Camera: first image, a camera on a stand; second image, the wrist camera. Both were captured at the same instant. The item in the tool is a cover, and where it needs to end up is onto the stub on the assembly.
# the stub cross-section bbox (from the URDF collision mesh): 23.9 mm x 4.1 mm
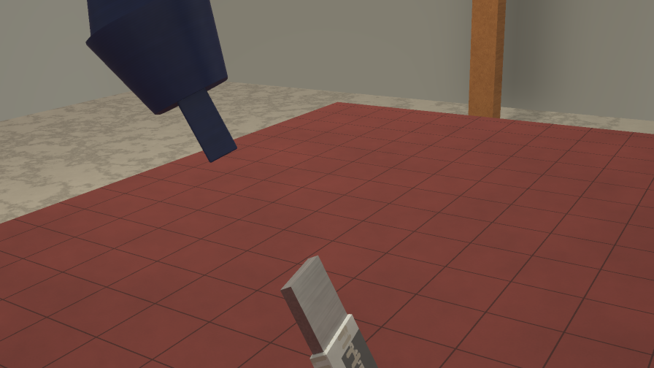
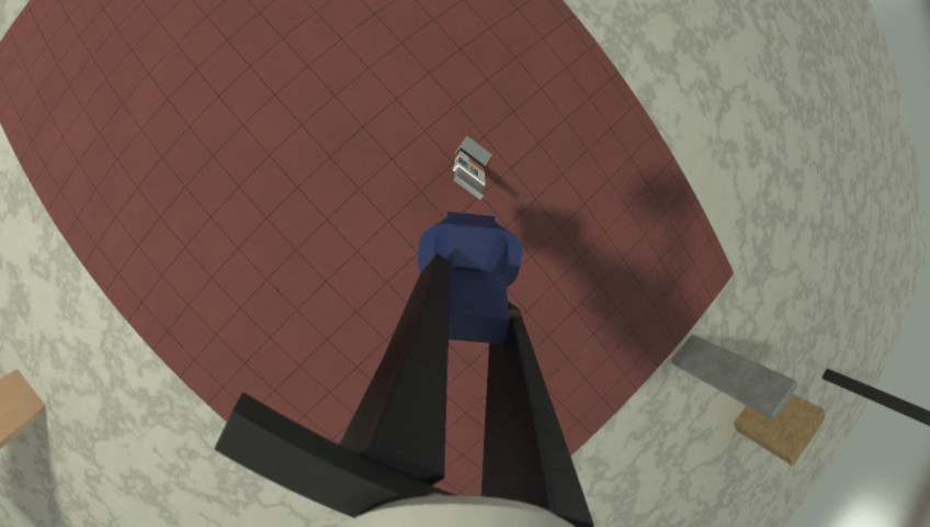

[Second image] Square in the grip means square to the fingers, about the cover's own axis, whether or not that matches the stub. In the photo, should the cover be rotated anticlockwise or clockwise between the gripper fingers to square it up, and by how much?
It should be rotated 31.5° clockwise between the fingers.
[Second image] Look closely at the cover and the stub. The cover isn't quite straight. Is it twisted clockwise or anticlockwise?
anticlockwise
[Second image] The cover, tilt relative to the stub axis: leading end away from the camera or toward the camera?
toward
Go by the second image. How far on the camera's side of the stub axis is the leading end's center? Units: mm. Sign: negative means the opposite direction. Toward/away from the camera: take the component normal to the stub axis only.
-4.8
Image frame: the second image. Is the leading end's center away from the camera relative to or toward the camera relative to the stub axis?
away
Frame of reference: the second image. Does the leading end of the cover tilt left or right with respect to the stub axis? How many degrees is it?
0.4 deg left
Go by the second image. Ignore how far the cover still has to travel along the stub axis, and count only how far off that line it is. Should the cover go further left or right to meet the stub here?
left
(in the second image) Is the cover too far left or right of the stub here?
right
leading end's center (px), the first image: x=223, y=153
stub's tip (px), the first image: x=299, y=271
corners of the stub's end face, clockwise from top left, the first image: x=308, y=258, x=318, y=255, x=290, y=286, x=280, y=290
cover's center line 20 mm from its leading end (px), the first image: x=192, y=95
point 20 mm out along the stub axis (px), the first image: x=272, y=217
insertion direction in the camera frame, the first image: [0.43, 0.89, 0.15]
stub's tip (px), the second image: x=468, y=187
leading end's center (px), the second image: x=470, y=220
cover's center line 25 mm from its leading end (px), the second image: x=470, y=240
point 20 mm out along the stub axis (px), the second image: x=468, y=197
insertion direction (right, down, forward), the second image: [0.03, -0.48, 0.88]
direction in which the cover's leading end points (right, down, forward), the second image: [0.03, -0.51, 0.86]
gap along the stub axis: 45.5 mm
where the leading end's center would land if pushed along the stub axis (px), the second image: x=471, y=194
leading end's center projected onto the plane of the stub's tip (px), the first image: x=287, y=280
